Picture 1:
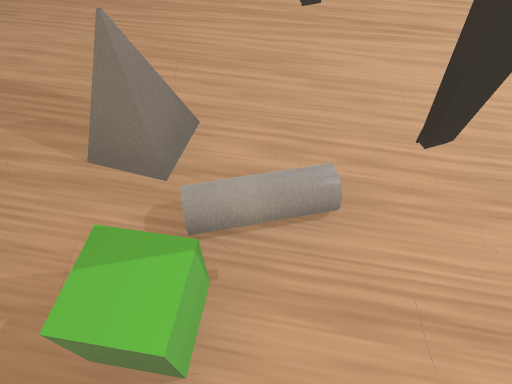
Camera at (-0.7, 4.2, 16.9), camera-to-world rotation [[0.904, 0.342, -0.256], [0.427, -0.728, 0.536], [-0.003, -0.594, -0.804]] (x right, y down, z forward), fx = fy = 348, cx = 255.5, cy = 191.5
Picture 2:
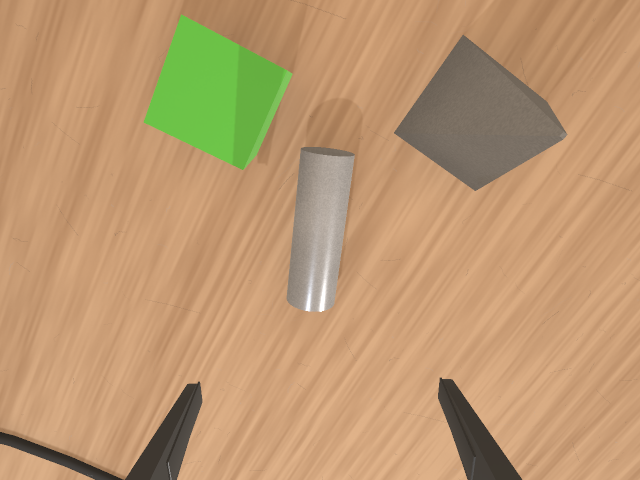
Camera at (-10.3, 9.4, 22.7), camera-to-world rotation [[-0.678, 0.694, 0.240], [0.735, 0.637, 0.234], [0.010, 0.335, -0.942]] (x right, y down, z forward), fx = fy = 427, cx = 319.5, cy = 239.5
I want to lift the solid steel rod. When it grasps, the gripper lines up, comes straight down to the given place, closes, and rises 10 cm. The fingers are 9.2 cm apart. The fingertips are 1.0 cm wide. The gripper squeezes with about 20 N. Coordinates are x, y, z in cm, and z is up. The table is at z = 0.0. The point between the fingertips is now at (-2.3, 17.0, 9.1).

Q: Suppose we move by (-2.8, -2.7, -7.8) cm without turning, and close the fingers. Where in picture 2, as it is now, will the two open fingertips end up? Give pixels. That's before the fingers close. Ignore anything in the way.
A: (229, 232) and (402, 229)

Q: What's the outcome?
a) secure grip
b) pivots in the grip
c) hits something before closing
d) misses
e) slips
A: a
